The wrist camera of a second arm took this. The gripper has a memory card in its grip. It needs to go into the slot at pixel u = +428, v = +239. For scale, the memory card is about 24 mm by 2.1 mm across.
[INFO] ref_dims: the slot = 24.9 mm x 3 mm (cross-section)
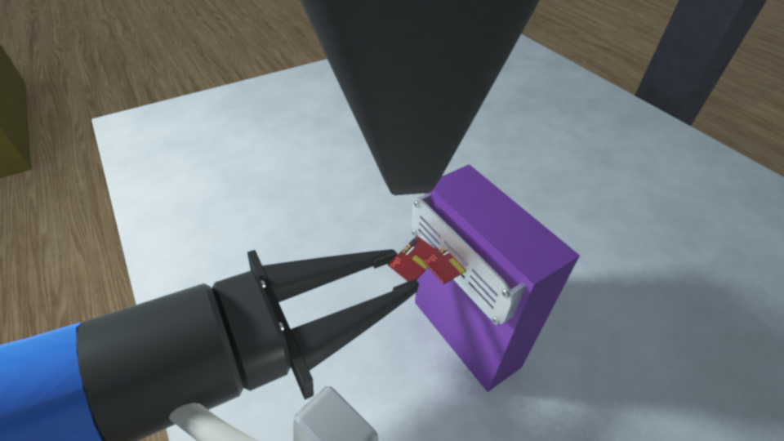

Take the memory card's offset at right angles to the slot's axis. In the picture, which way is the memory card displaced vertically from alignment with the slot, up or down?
Down
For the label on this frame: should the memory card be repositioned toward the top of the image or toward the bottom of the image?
Top
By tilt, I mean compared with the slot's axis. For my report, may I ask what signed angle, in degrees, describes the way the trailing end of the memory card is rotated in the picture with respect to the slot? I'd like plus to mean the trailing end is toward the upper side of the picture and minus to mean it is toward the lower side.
-16.7°
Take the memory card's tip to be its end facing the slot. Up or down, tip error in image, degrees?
Up 16.7°
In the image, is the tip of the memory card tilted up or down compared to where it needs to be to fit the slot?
up
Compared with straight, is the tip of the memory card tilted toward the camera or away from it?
The tip is tilted 5.9° toward the camera.
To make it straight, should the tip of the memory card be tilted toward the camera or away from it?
The tip should be tilted 5.9° away from the camera.
